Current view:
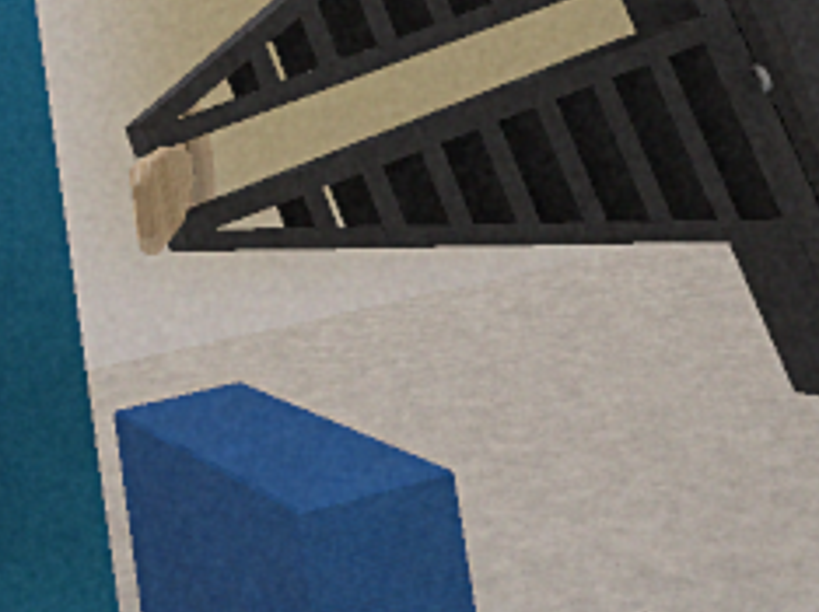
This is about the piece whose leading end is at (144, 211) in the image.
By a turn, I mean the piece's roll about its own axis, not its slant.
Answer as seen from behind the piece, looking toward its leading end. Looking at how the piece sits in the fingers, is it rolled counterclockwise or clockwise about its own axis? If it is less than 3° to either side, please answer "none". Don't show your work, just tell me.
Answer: counterclockwise

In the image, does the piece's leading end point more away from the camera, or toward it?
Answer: toward
